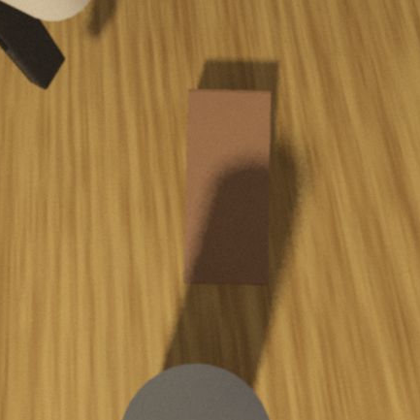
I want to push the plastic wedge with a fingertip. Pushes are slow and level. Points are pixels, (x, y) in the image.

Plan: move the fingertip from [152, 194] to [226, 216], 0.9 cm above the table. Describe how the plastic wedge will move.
It slides, and turns counterclockwise by about 35° (seen from above).
